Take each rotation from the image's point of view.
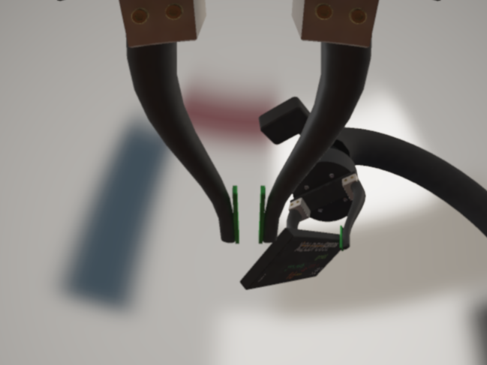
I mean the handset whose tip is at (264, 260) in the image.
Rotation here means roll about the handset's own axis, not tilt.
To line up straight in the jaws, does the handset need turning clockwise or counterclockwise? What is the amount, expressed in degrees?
clockwise, 26°
